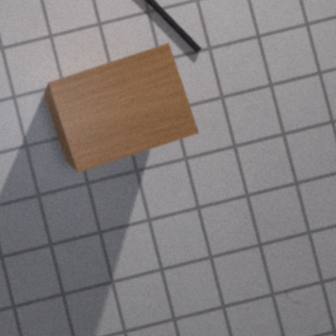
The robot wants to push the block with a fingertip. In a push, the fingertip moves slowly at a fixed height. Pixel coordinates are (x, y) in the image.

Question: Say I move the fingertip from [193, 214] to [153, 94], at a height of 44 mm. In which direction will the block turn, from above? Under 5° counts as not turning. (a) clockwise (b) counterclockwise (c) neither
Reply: b
